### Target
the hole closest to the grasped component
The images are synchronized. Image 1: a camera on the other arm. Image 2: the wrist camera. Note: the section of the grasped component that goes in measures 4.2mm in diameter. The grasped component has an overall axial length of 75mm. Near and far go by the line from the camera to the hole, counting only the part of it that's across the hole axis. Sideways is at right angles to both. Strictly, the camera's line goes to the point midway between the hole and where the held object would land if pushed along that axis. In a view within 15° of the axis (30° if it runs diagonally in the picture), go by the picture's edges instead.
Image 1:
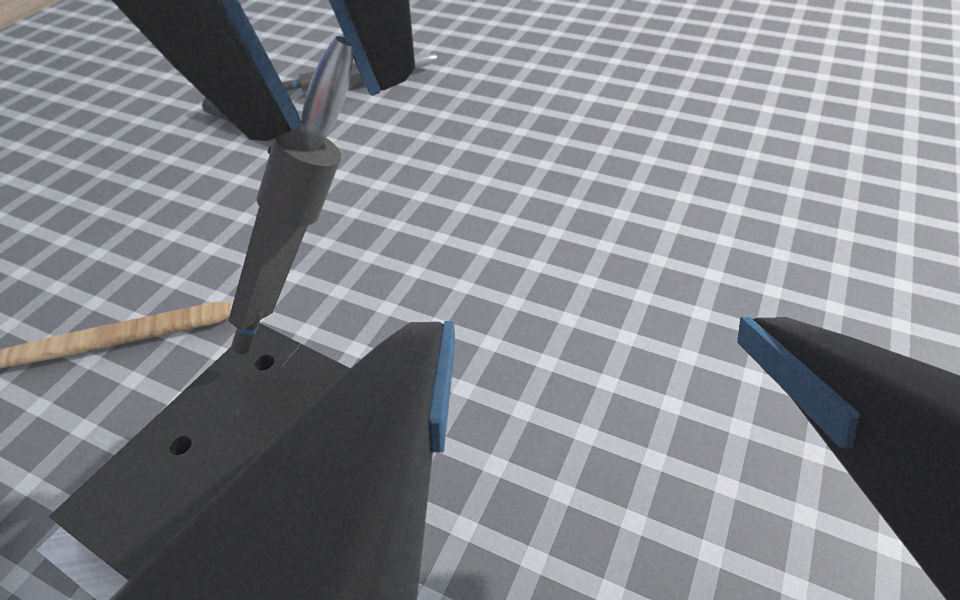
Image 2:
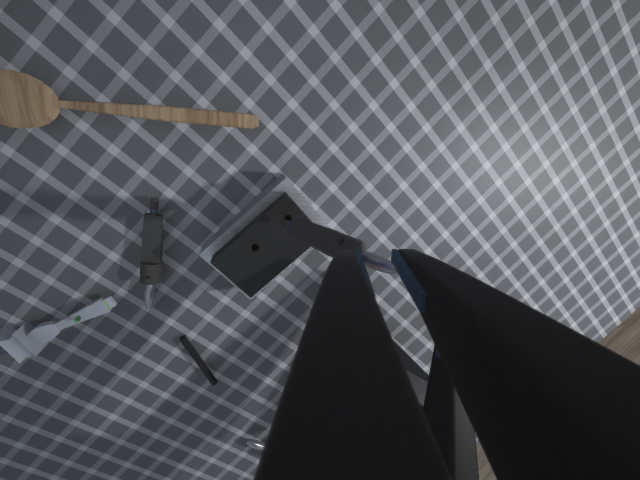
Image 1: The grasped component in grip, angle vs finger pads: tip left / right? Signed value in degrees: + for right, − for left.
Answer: -41
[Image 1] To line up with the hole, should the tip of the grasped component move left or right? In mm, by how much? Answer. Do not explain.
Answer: right, 3 mm
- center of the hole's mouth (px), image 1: [264, 362]
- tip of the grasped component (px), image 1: [240, 347]
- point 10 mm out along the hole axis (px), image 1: [251, 335]
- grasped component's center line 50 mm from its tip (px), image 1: [301, 168]
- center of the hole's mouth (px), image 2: [288, 218]
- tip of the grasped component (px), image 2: [283, 222]
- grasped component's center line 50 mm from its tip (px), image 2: [348, 249]
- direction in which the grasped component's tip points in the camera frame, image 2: [-0.65, -0.28, 0.70]
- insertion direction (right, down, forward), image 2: [-0.20, -0.33, 0.92]
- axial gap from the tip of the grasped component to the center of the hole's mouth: 7 mm
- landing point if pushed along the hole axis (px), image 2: [282, 218]
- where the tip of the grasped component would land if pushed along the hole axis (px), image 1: [249, 365]
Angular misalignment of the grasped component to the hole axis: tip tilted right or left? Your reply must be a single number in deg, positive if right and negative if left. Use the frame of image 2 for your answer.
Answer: -27
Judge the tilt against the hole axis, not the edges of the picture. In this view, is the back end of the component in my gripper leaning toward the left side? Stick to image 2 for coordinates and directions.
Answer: No
